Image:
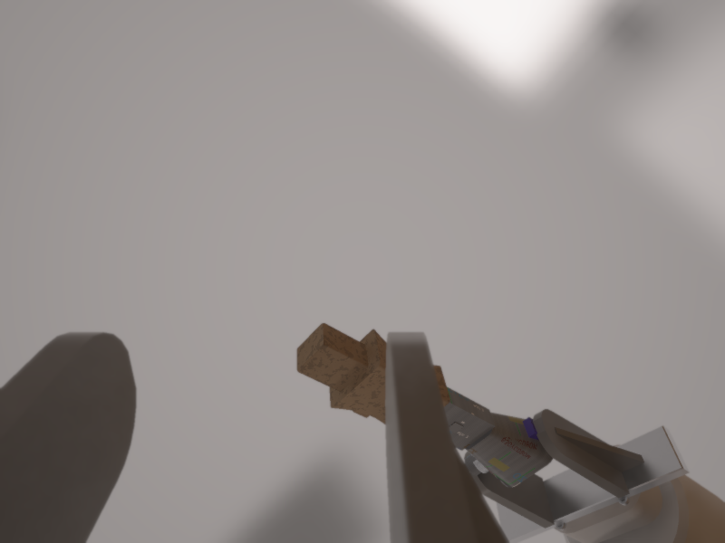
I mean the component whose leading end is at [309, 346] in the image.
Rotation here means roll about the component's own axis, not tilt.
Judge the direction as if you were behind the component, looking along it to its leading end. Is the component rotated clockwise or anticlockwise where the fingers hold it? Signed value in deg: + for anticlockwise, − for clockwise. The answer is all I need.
-7

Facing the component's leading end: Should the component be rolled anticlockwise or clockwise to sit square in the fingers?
clockwise

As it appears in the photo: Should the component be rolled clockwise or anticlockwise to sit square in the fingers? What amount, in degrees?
clockwise, 7°
